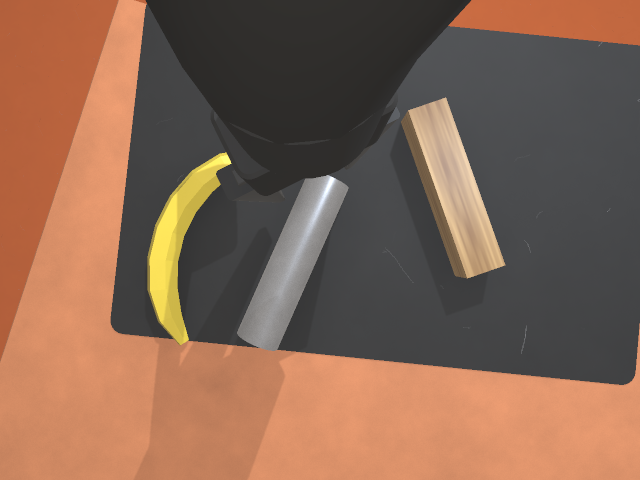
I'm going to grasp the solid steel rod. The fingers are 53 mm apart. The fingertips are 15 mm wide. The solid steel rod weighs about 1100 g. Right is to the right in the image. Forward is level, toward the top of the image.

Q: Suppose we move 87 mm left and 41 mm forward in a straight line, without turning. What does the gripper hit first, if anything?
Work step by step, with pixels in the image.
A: Path of the gripper's tip: [311, 176] to [202, 125]
Height above the table: 31 mm to 31 mm
Nothing is in the way.
Answer: Nothing
